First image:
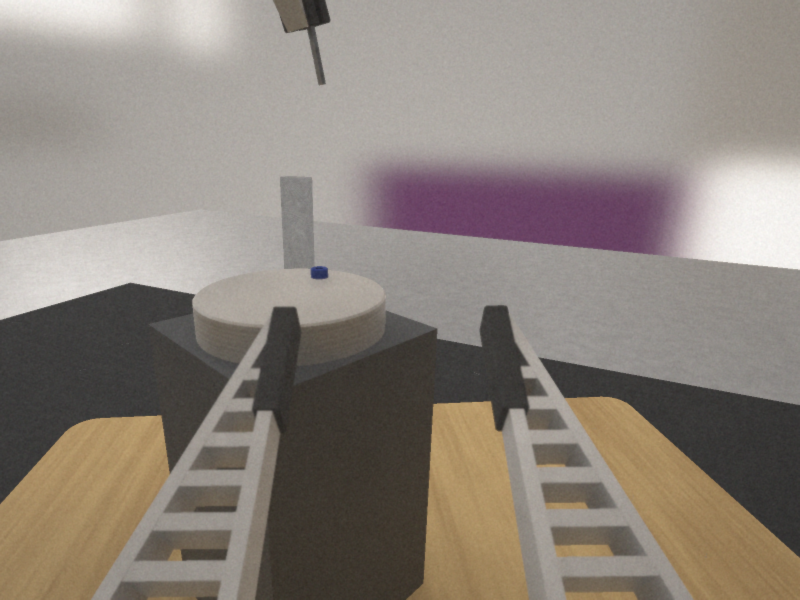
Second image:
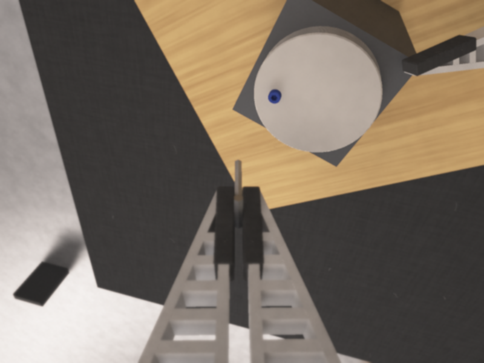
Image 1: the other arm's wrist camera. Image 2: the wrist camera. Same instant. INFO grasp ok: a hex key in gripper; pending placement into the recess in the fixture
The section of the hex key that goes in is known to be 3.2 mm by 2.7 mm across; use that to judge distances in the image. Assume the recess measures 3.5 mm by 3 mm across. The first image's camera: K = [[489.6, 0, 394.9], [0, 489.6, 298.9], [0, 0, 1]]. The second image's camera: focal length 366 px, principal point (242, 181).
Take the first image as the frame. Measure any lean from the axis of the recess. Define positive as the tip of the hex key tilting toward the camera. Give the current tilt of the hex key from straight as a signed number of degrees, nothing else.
-11
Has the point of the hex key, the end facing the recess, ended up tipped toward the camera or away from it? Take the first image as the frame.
Away from it
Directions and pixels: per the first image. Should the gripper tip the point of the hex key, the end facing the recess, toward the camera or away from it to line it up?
Toward the camera
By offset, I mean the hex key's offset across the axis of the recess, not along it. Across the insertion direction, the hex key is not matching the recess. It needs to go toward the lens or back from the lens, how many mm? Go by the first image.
Toward the lens, 1.4 mm.
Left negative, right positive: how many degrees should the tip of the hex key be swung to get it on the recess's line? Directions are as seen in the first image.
-11°
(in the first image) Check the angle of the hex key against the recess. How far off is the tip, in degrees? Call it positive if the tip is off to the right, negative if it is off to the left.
+11°
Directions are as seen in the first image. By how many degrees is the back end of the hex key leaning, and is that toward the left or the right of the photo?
11°, toward the left.
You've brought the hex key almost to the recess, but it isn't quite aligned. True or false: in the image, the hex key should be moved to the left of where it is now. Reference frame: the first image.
True
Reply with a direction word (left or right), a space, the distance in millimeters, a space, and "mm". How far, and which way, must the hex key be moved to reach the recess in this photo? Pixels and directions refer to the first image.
left 2.7 mm
